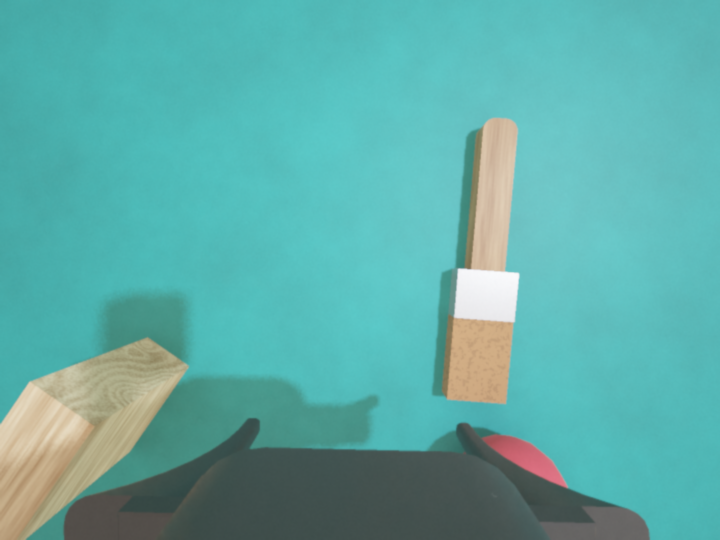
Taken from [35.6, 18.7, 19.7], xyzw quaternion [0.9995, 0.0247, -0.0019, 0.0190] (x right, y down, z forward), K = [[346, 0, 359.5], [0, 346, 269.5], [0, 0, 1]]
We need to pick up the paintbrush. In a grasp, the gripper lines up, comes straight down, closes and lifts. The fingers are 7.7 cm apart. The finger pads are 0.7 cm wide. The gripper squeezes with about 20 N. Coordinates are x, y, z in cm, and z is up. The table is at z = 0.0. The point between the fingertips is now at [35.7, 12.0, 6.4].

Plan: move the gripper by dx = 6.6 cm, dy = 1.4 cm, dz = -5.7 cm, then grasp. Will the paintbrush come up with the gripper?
Yes.

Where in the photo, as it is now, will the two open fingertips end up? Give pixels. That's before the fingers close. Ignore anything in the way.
[410, 357] and [549, 360]

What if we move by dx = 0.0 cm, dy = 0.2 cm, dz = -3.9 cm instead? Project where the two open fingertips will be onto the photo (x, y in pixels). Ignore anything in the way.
[283, 383] and [435, 386]

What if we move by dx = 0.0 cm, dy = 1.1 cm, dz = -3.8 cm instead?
[283, 366] and [436, 369]

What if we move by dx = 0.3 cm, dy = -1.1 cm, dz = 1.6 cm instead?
[254, 480] and [476, 486]

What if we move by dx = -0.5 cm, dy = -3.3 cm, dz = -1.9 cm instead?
[257, 476] and [428, 480]

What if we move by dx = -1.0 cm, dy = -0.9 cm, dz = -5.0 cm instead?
[268, 396] and [411, 399]

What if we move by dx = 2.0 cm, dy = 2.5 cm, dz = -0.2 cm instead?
[315, 362] and [510, 367]

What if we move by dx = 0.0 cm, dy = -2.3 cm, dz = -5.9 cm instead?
[289, 414] and [425, 417]
